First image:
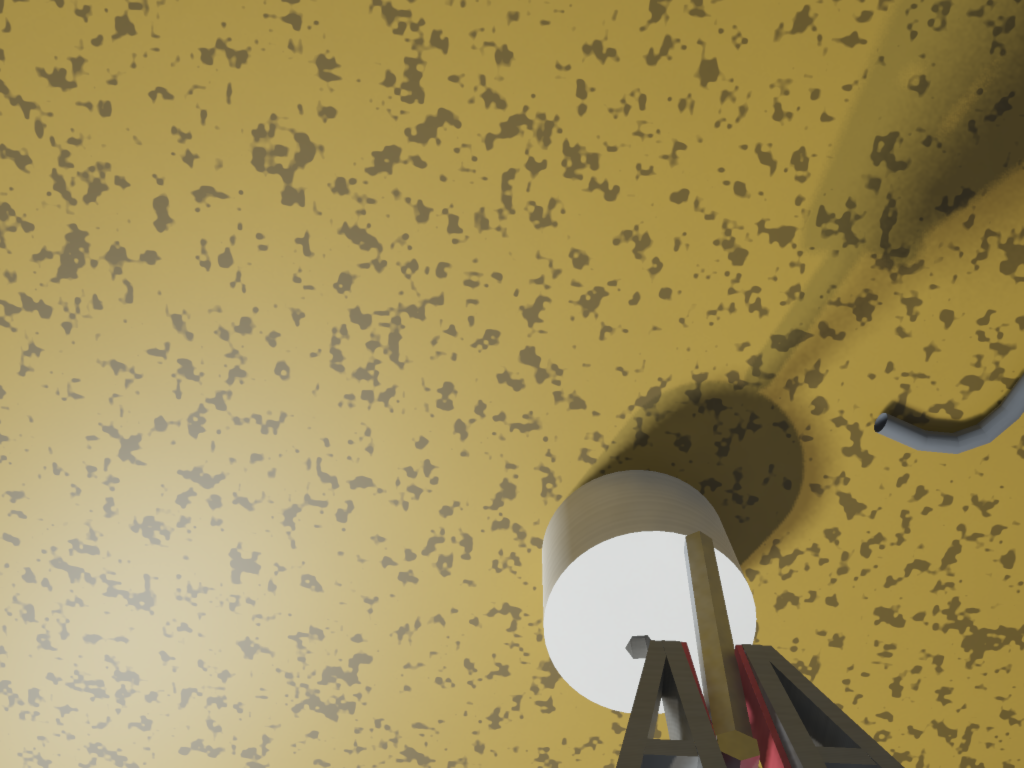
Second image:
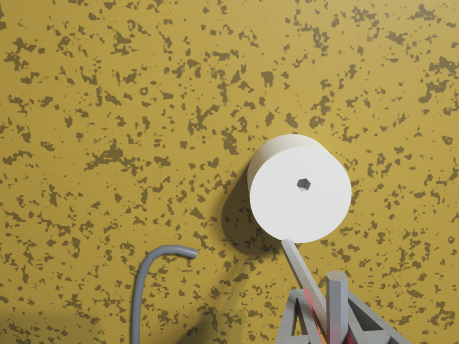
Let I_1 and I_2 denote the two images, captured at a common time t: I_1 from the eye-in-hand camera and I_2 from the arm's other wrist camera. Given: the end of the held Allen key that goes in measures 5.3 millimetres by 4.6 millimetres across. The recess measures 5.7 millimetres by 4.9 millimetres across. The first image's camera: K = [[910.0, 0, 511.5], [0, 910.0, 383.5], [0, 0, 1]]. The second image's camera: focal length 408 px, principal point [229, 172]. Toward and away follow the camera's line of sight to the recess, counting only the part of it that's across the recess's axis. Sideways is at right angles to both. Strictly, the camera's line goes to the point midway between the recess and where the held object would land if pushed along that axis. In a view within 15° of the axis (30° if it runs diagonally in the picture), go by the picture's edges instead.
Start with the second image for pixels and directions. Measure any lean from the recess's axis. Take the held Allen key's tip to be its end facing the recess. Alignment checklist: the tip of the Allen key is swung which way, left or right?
left
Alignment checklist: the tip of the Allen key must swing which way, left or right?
right
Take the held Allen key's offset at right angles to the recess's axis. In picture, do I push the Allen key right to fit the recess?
Yes
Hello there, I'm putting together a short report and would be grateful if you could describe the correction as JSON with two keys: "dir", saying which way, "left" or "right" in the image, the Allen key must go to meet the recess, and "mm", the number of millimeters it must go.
{"dir": "right", "mm": 14}
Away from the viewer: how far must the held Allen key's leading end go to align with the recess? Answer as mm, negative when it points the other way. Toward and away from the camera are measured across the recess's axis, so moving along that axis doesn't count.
-19
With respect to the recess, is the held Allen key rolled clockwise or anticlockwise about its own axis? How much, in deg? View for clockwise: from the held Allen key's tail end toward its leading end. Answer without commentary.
22° anticlockwise
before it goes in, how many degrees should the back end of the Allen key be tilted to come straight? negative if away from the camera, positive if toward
+3°
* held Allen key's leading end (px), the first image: [697, 543]
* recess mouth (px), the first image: [640, 647]
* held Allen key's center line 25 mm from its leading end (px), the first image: [710, 621]
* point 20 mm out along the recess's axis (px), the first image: [654, 719]
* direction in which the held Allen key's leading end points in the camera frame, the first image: [0.12, -0.29, 0.95]
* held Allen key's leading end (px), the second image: [286, 244]
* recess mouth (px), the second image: [303, 185]
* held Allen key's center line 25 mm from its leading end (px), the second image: [304, 278]
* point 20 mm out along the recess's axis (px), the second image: [313, 203]
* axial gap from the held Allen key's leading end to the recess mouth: 2 mm
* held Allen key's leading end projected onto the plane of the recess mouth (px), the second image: [286, 241]
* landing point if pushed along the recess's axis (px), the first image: [695, 538]
